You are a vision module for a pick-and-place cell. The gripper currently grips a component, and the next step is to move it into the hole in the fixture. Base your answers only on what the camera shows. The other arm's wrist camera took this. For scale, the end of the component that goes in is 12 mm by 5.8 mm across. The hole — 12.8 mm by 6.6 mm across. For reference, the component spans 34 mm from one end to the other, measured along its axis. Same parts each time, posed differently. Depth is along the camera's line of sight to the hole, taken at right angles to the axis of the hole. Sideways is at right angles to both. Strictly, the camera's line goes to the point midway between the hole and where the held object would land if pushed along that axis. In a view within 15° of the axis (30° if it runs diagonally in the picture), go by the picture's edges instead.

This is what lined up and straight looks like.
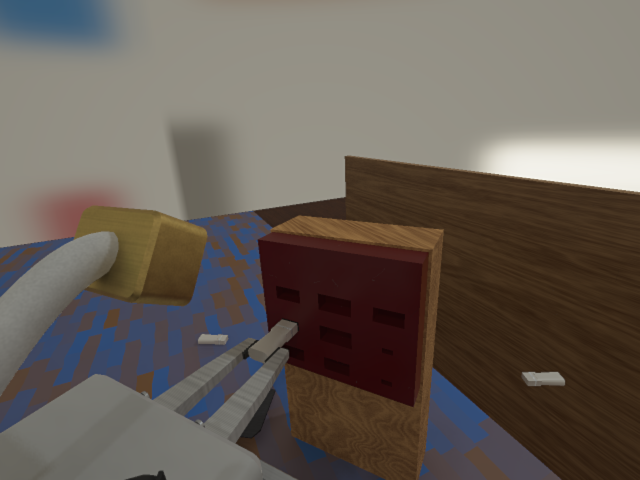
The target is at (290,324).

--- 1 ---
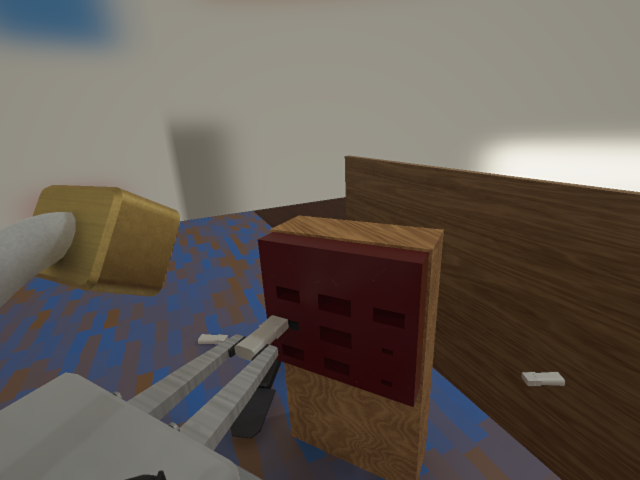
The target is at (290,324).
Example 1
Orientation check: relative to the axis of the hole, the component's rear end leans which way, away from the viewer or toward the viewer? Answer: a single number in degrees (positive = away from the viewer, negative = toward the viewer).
0
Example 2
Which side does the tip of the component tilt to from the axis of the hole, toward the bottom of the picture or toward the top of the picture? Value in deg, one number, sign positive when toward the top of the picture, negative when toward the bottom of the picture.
0
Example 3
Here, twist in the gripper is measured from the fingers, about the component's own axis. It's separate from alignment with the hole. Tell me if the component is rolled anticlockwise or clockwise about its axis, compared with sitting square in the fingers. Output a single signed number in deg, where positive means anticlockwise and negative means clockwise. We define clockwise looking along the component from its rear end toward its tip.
0
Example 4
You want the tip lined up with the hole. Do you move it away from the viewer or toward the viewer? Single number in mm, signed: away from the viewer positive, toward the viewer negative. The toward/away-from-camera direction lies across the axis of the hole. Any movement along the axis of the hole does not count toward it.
7
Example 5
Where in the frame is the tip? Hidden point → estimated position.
(280,321)

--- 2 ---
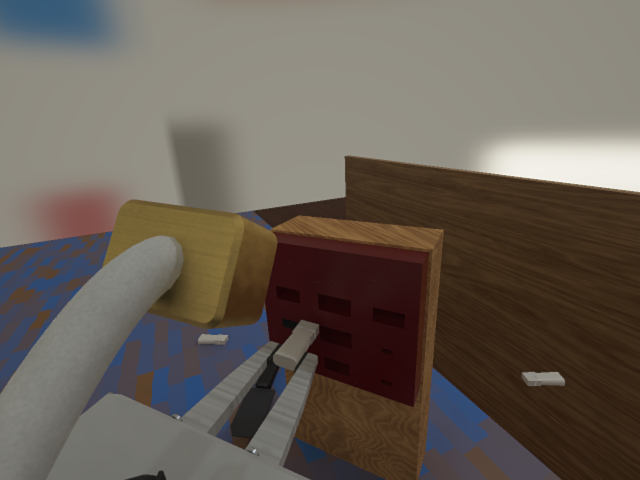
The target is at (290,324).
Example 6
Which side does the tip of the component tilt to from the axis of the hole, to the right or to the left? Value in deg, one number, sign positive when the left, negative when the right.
5
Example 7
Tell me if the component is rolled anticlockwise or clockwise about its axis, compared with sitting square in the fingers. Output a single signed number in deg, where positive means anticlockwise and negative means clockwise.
0
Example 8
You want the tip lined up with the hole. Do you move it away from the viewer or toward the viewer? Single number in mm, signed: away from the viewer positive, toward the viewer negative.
17
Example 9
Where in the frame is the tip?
(310,325)

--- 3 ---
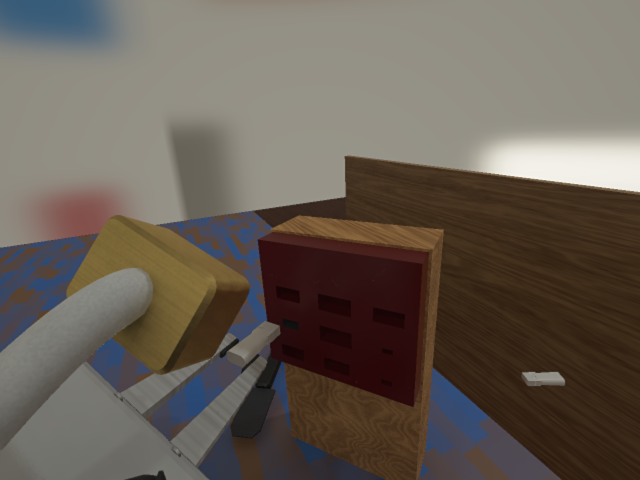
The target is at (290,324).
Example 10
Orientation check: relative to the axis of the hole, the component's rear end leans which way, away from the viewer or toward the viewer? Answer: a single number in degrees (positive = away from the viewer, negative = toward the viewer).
2
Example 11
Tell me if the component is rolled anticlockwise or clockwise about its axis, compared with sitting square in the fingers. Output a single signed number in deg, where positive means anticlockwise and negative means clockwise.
23
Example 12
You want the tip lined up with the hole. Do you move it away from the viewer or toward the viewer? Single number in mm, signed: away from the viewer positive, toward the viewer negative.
-2
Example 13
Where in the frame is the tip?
(272,327)
